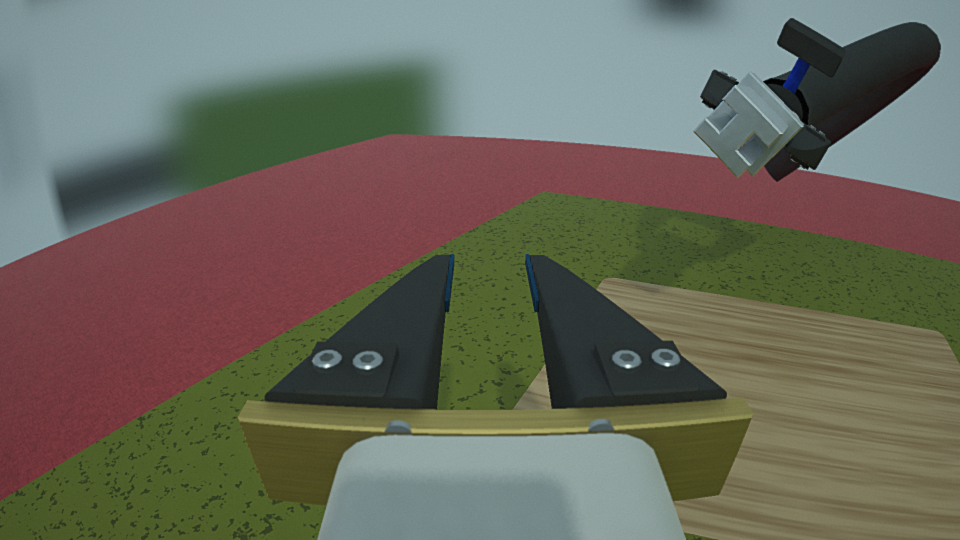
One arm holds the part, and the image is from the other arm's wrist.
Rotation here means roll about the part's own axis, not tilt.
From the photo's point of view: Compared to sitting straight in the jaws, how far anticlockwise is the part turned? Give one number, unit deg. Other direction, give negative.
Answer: -15

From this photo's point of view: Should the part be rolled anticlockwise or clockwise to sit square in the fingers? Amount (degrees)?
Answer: 15° anticlockwise

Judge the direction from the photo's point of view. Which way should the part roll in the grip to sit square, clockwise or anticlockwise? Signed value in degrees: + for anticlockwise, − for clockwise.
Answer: 15
